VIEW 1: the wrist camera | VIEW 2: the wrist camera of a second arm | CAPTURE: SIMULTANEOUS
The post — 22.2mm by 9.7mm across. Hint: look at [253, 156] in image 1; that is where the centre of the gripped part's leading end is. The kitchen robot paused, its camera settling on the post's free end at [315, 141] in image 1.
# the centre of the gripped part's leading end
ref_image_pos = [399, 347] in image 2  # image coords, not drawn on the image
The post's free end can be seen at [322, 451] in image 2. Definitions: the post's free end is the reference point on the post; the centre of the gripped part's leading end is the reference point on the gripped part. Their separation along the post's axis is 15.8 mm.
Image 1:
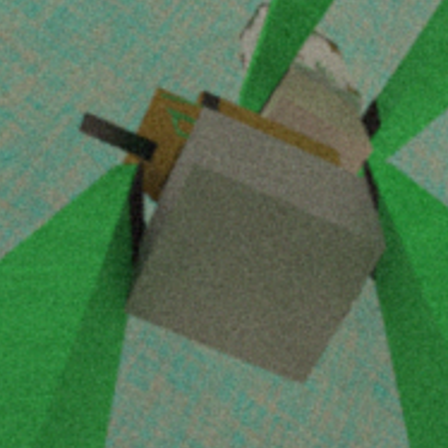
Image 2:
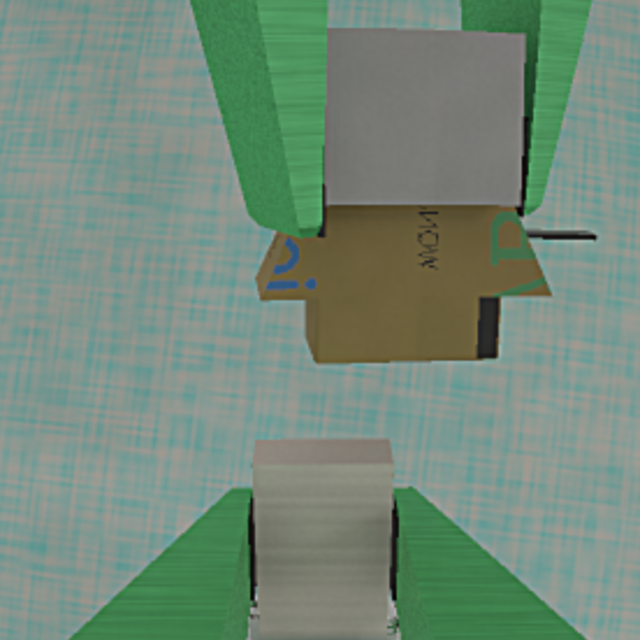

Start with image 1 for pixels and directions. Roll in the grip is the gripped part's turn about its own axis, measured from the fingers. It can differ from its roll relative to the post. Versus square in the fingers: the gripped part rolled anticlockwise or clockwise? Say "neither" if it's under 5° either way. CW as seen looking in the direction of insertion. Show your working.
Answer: Across its leading end, its midline runs from [183, 125] to [321, 187]
Square in the fingers, that would run from [177, 157] to [329, 156]
So it's rolled about 26° clockwise
So: clockwise
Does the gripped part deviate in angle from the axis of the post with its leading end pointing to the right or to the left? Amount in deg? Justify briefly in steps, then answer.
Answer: Leading end at [253, 156]
30 mm back along its center line: [252, 223]
If it were straight, that would be at [257, 216]
The difference has a component of 5.9 px to the left
At about 6.25 px/mm, that's 5.9 / 6.25 = 0.9 mm
Its tail end leans asin(0.9 / 30) = 2° that way, so its leading end points to the right
So: right, 2°
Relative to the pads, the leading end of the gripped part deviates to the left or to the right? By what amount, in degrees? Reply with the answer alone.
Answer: right, 1°
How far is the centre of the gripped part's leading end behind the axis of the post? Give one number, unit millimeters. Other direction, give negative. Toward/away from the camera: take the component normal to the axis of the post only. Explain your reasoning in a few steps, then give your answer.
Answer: Image 1: leading end at [253, 156], post at [315, 141]
Image 2: leading end at [399, 347], post at [322, 451]
Let g be the gap along the axis, d the offset away from image 1's camera, and s the offset to the right in image 1
s ≈ -12.4 mm
In image 1 it looks -0.3 mm out along the axis: 0.32 g + 0.94 d + 0.09 s = -0.3
In image 2 it looks 16.5 mm out along the axis: 0.91 g + 0.31 d - 0.28 s = 16.5
Solving: g = 15.9 mm, d = -4.5 mm
So: -4.5
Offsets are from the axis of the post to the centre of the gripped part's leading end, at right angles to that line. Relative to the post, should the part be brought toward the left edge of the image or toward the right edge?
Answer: It should be brought toward the right edge.
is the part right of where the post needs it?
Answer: no
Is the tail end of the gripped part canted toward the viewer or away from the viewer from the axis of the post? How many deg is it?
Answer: away, 2°
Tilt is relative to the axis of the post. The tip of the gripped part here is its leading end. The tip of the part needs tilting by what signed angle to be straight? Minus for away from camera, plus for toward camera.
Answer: -2°
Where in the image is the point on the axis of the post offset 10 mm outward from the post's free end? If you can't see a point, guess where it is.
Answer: [319, 157]
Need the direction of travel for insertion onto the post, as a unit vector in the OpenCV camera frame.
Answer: [0.00, -0.33, 0.94]
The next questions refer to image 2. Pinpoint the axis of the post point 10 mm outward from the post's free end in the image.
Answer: [322, 393]
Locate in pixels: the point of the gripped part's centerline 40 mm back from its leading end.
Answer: [402, 93]
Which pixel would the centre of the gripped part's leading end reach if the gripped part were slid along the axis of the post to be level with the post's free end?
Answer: [396, 438]
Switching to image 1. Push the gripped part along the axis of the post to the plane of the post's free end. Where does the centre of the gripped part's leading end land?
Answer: [251, 131]
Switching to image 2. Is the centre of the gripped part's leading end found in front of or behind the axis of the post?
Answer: behind
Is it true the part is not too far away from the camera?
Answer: No
